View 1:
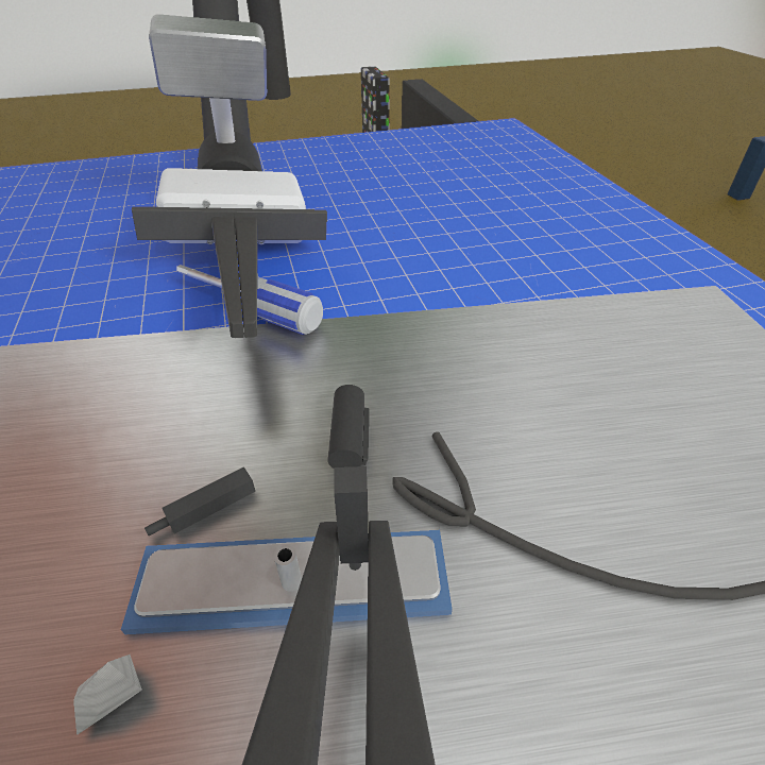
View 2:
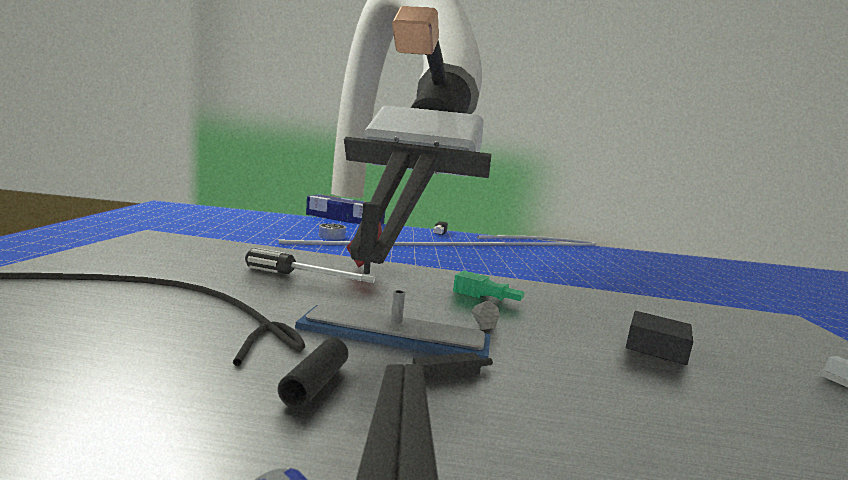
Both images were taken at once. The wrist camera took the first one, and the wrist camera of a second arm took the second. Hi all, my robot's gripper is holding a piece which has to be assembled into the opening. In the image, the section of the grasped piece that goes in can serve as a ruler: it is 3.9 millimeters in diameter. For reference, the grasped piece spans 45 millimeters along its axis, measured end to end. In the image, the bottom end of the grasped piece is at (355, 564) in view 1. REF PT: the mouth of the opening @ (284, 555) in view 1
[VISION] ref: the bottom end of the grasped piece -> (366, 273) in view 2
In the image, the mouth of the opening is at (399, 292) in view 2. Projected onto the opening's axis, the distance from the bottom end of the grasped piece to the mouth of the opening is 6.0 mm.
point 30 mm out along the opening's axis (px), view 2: (404, 244)
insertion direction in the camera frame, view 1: [0.01, 0.73, 0.68]

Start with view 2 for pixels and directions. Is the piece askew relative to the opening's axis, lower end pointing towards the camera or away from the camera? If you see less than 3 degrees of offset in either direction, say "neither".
neither
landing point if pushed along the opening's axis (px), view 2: (365, 282)
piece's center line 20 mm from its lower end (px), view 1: (353, 531)

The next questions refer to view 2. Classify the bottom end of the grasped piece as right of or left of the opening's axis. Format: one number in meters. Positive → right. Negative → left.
-0.0214
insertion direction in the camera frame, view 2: [-0.11, 0.97, 0.21]
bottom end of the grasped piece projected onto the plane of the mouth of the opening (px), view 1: (355, 573)

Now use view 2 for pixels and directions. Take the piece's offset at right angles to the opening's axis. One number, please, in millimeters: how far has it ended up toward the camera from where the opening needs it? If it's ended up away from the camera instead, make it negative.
-13.6 mm

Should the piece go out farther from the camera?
No

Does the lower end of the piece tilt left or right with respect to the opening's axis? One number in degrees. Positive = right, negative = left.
1

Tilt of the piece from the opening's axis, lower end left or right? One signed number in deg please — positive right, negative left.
1
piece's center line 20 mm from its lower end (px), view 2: (368, 242)
